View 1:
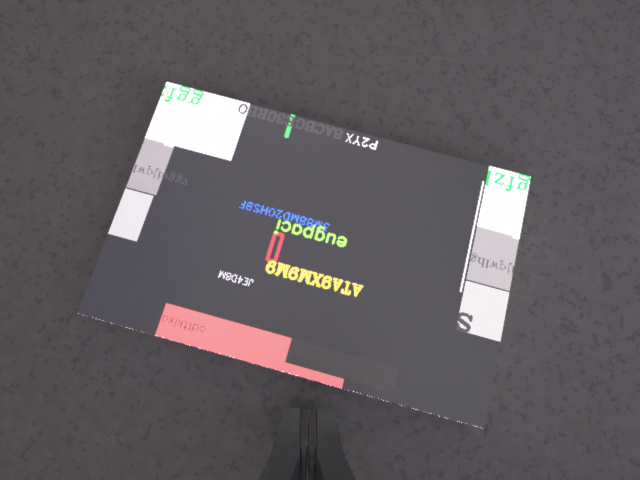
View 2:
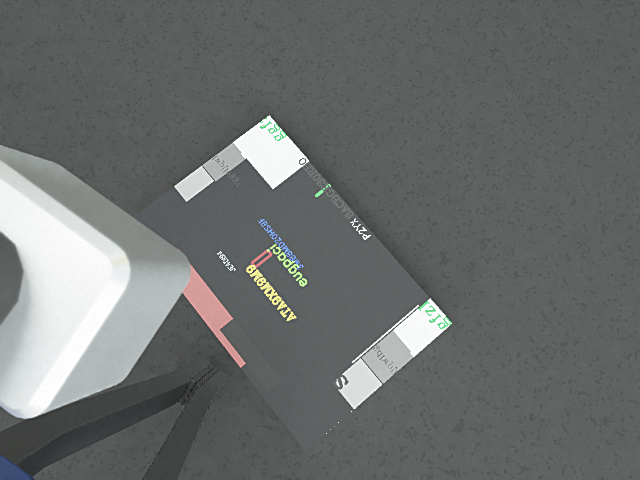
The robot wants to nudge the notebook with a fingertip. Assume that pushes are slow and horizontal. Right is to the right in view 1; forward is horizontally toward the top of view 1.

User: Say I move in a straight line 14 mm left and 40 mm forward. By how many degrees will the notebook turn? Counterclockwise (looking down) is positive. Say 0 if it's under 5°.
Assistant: -9
